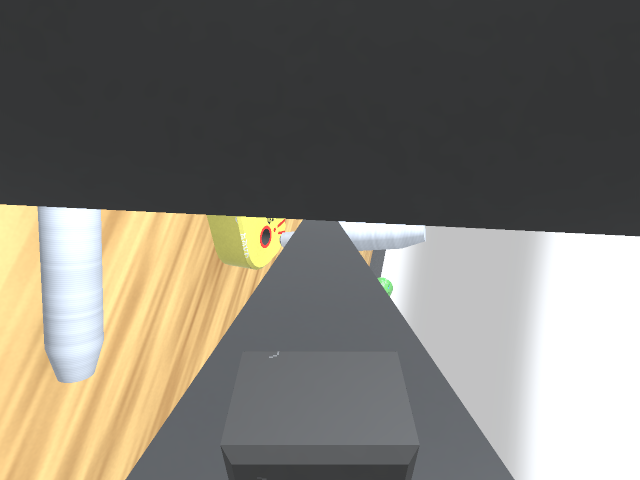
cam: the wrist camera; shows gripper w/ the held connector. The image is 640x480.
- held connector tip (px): (282, 240)
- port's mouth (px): (265, 236)
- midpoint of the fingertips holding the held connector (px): (319, 232)
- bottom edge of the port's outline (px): (264, 245)
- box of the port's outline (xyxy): [261, 228, 269, 245]
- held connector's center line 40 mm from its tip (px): (398, 232)
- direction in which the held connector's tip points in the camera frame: [-0.93, 0.06, 0.35]
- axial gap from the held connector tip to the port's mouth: 7.0 mm
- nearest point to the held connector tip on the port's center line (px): (283, 239)
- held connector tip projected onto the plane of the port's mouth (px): (264, 238)
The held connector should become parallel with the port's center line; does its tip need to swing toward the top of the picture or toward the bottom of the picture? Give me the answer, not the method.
up
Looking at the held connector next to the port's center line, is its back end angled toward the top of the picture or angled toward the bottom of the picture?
up
